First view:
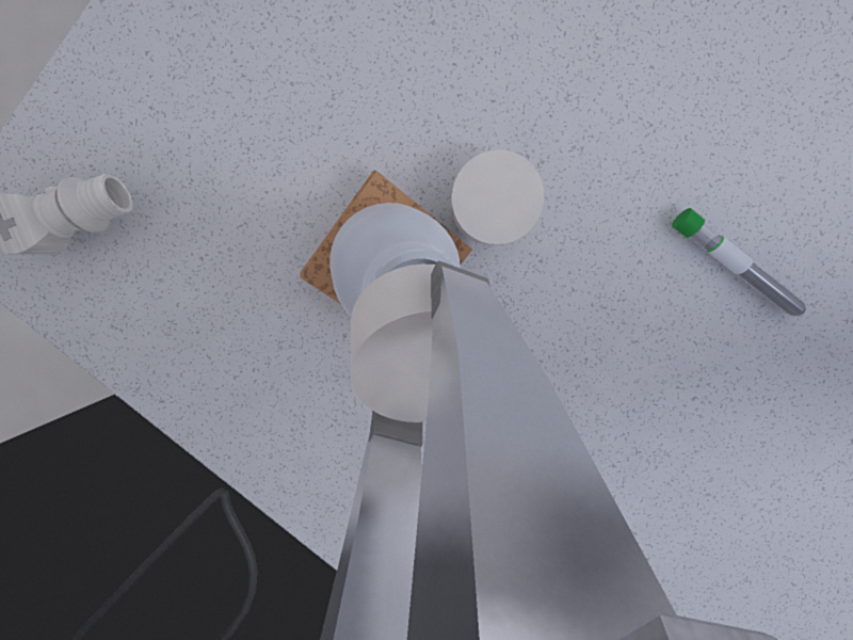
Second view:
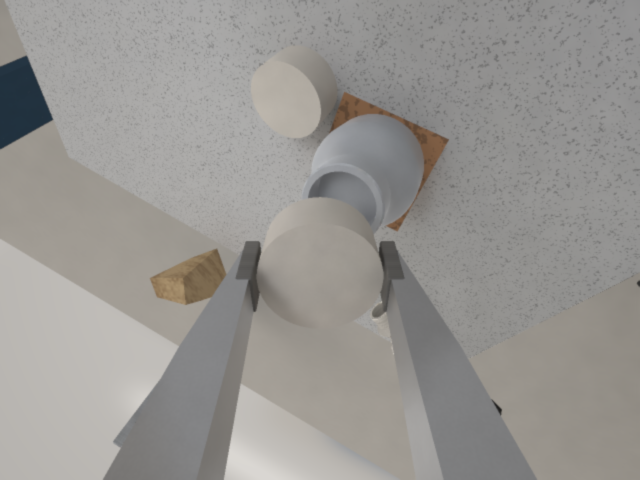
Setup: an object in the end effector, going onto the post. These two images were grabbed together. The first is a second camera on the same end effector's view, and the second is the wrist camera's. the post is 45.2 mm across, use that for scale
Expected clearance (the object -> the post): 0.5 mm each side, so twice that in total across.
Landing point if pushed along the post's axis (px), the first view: (402, 296)
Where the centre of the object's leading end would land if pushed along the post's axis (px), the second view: (340, 219)
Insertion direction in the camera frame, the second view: [0.34, -0.45, 0.83]
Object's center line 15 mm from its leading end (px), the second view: (320, 265)
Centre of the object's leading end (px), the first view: (419, 322)
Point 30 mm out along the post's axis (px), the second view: (321, 231)
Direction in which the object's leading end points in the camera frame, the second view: [0.00, -0.47, 0.88]
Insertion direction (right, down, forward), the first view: [-0.24, -0.33, 0.91]
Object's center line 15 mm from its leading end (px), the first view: (424, 350)
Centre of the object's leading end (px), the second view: (320, 248)

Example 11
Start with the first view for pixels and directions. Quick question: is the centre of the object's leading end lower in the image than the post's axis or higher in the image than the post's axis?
Higher

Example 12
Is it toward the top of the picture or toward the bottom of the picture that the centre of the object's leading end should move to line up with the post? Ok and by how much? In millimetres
2 mm down
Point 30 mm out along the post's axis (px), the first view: (436, 324)

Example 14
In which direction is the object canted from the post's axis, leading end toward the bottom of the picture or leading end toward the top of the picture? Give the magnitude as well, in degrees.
18.7 degrees up

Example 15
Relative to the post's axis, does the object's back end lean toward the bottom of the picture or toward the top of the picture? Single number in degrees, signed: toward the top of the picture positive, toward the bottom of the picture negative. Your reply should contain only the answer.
-18.7
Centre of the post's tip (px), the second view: (341, 206)
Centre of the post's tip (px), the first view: (418, 300)
